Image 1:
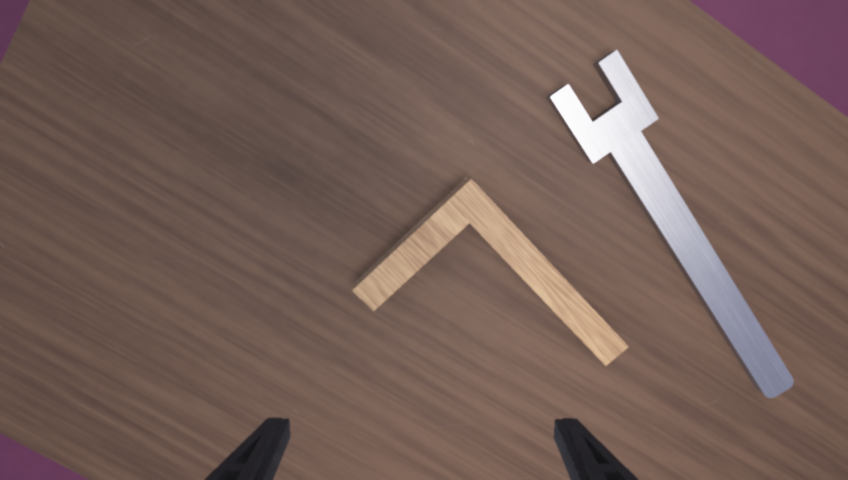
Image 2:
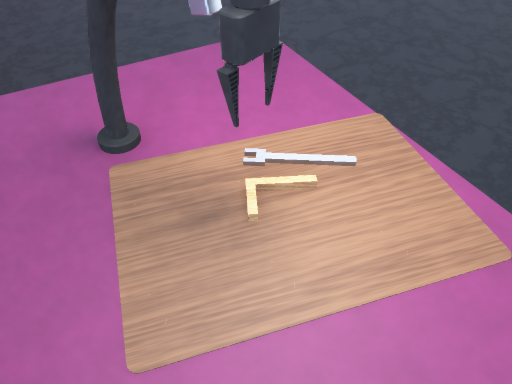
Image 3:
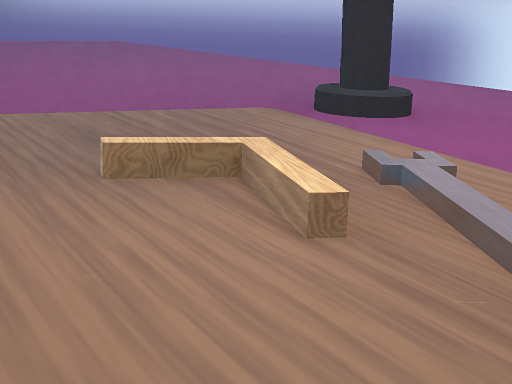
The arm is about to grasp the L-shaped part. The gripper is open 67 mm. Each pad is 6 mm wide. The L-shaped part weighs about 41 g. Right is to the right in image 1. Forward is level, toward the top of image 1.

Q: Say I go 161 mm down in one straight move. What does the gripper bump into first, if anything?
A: Nothing
